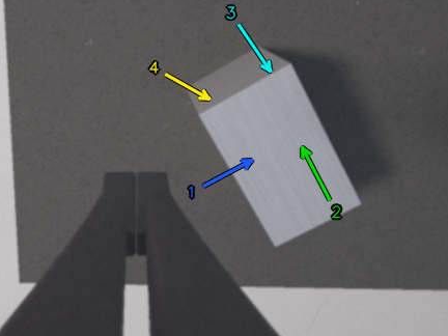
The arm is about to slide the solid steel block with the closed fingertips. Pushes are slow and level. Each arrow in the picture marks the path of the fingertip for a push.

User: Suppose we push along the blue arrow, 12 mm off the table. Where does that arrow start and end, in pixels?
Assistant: From (204, 185) to (251, 160)

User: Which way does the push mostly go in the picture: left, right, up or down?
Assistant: right

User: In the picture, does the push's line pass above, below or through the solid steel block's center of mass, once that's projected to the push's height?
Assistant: Below it

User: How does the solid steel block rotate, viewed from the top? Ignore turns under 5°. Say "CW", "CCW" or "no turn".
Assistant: CCW
